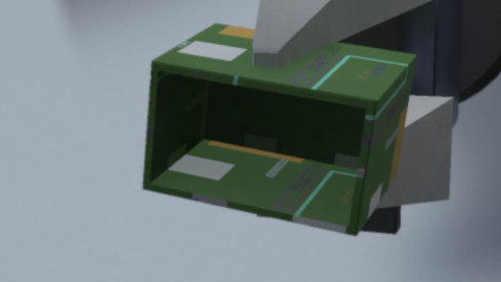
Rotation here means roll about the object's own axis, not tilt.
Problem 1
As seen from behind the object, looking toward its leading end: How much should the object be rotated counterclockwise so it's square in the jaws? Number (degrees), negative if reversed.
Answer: -8
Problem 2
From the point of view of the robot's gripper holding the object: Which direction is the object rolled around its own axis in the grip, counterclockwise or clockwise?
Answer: counterclockwise
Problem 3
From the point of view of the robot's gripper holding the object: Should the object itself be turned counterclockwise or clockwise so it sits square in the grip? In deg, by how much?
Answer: 8° clockwise
